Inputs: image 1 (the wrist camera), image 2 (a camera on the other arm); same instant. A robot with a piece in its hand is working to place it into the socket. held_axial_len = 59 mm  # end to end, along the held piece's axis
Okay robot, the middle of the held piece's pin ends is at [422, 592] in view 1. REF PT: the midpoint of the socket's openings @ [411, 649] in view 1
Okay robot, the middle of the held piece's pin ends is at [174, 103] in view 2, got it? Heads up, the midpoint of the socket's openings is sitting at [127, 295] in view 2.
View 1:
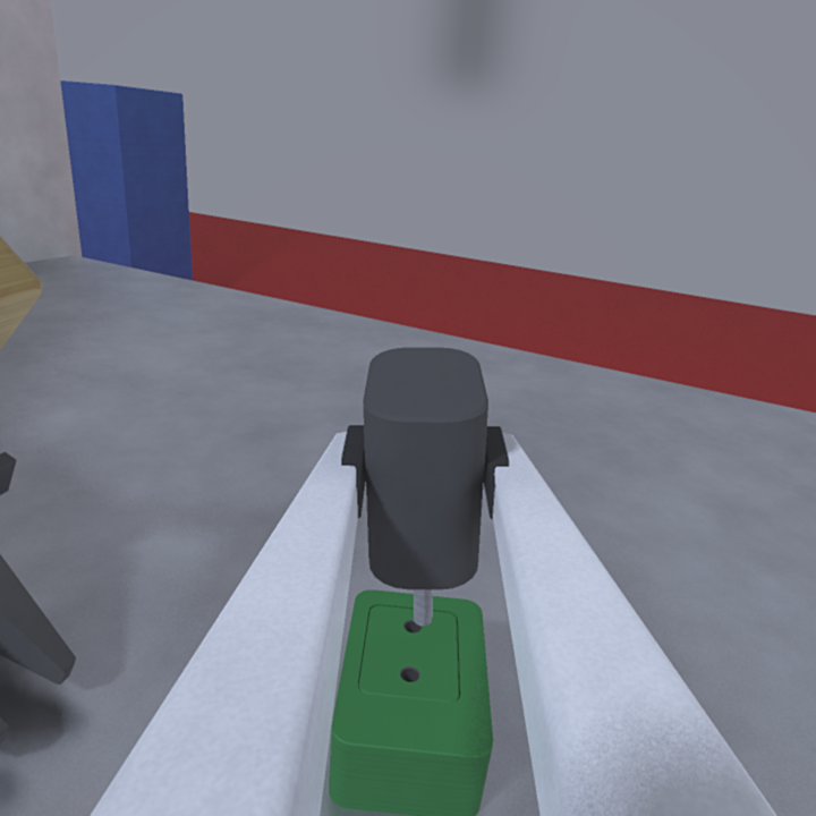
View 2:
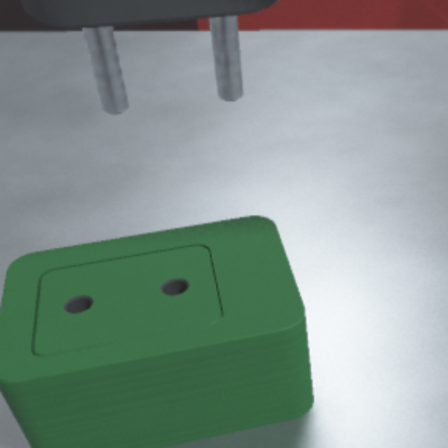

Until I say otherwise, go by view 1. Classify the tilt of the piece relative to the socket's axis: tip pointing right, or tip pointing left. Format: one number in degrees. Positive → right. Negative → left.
+5
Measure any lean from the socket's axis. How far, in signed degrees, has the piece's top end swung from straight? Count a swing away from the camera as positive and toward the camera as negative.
-3°
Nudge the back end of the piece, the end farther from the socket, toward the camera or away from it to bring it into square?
Away from it
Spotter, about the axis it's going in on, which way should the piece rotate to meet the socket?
Clockwise
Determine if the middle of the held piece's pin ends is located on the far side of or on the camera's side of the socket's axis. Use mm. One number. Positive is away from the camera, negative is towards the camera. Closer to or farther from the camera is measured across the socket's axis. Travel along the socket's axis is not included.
-16.9
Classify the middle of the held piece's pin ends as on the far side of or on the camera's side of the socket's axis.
Camera's side
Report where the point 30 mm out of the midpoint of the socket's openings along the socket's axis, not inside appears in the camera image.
[421, 568]
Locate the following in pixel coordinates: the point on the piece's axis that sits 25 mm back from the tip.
[423, 510]
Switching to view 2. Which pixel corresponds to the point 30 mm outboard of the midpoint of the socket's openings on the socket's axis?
[81, 153]
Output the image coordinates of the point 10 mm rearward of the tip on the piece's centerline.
[164, 41]
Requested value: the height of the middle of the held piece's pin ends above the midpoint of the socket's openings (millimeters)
36.1
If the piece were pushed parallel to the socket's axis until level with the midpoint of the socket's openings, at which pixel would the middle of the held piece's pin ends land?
[211, 279]
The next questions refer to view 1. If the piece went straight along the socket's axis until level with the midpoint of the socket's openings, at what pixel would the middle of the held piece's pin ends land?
[409, 695]
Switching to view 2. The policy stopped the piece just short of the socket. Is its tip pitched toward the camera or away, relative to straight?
Its tip is pitched away from the camera.
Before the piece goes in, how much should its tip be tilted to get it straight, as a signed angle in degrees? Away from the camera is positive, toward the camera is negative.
-5°
